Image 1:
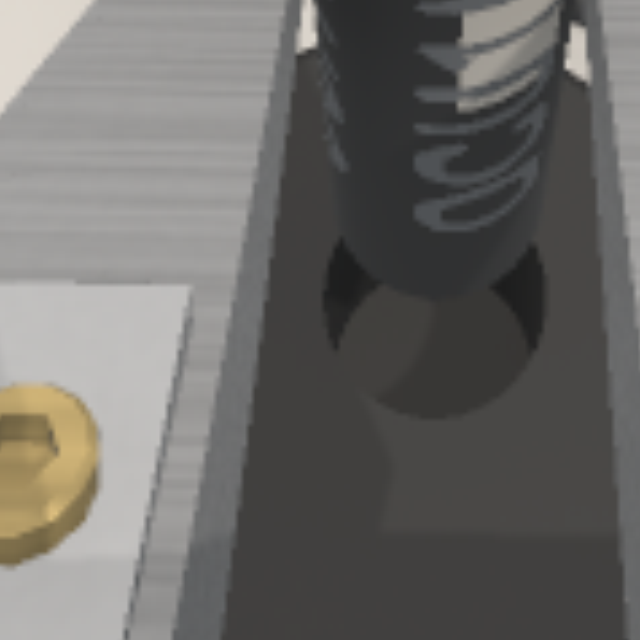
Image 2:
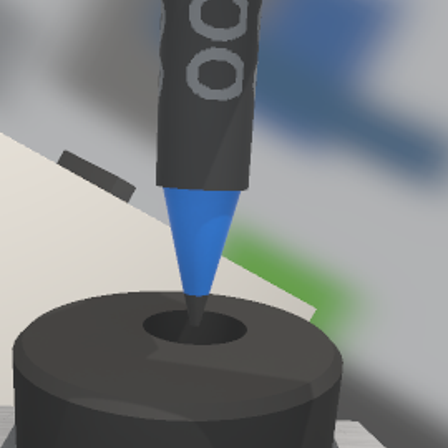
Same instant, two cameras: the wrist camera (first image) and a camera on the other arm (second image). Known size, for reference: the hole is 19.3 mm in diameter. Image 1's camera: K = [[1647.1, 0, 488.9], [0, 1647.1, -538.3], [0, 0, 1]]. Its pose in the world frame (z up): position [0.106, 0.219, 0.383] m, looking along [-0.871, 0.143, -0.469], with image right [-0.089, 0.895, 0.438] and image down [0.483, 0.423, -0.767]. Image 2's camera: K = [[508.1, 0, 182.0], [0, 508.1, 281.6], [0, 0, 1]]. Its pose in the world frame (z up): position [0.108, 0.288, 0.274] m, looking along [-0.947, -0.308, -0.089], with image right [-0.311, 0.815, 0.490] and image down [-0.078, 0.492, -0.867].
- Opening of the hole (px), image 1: (435, 293)
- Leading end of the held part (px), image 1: (435, 292)
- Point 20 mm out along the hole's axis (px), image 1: (437, 210)
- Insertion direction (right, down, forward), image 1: [-0.03, 0.69, 0.73]
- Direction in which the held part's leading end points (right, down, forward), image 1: [-0.03, 0.69, 0.73]
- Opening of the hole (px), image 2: (194, 325)
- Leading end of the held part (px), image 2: (194, 324)
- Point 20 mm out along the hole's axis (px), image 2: (200, 217)
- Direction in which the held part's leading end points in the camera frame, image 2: [-0.04, 0.97, 0.25]
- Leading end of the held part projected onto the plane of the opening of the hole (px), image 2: (194, 325)
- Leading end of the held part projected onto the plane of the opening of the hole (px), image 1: (435, 293)

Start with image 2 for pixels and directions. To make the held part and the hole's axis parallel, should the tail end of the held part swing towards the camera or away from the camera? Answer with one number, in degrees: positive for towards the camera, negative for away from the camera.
0.0

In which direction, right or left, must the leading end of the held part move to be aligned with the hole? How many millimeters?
0.0 mm
